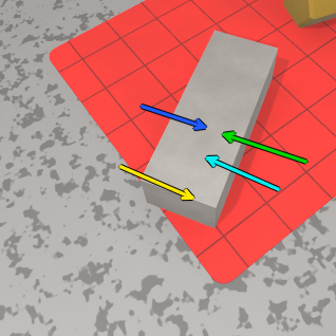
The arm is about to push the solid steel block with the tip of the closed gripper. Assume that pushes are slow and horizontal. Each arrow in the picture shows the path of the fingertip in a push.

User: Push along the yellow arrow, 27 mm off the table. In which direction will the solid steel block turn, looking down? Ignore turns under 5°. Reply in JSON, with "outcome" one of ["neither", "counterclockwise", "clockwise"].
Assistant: {"outcome": "counterclockwise"}
